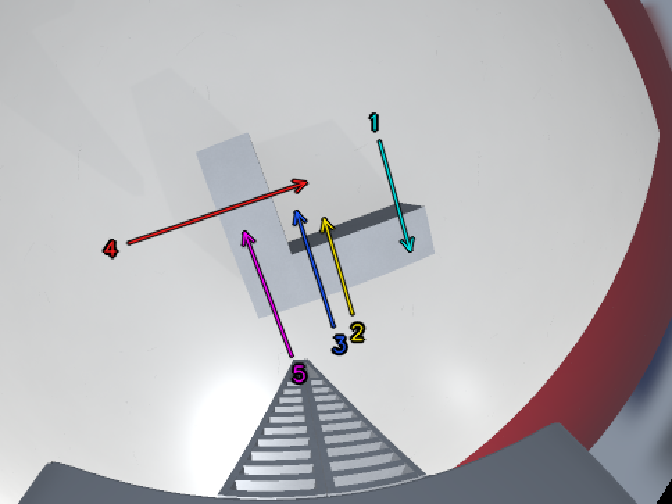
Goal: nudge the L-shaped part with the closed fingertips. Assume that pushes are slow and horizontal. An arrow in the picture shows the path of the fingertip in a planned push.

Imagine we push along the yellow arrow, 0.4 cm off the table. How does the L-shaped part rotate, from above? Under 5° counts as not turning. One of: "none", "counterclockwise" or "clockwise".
counterclockwise
